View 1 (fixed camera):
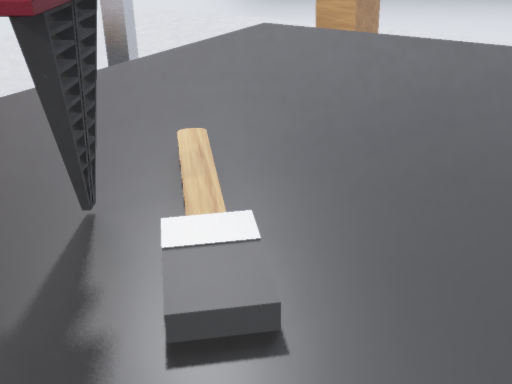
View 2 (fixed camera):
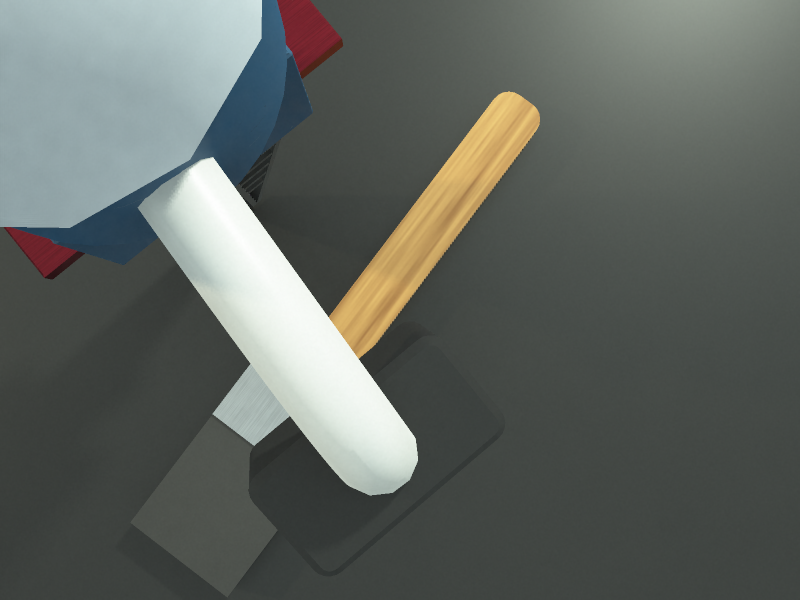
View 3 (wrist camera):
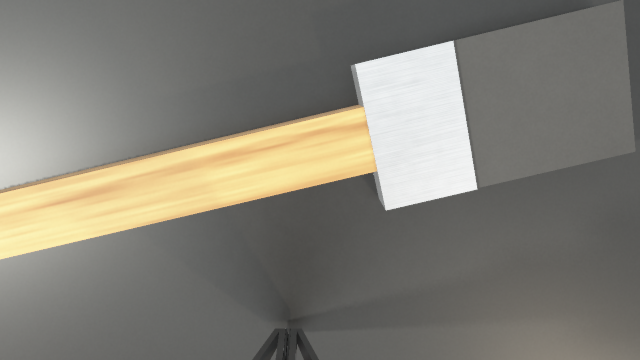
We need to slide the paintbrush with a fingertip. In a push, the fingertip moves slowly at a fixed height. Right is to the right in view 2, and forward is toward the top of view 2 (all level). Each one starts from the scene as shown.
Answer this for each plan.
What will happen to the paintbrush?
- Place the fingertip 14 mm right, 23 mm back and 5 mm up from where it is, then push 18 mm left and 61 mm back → It slides, and turns counterclockwise by about 15° (seen from above).
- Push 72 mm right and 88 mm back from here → It slides, and turns clockwise by about 45° (seen from above).
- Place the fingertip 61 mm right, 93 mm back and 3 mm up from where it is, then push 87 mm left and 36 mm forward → It slides, and turns clockwise by about 35° (seen from above).
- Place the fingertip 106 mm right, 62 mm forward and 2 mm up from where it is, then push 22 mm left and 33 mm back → It slides along with almost no turn.
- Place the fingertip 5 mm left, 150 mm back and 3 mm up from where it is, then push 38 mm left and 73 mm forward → It slides, and turns clockwise by about 20° (seen from above).
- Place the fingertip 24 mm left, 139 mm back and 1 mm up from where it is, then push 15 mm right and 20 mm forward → It slides along with almost no turn.
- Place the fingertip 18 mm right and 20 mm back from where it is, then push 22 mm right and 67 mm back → It slides, and turns clockwise by about 15° (seen from above).
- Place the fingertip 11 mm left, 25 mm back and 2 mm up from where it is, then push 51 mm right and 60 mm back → It slides, and turns counterclockwise by about 25° (seen from above).
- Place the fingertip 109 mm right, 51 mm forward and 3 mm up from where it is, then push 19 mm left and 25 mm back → It slides along with almost no turn.
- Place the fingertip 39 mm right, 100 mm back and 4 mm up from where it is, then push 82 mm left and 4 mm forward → It slides, and turns clockwise by about 25° (seen from above).
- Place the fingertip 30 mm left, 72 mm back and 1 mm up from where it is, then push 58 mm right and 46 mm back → It slides, and turns counterclockwise by about 30° (seen from above).
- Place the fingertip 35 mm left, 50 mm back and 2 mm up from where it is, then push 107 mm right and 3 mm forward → It slides, and turns clockwise by about 20° (seen from above).
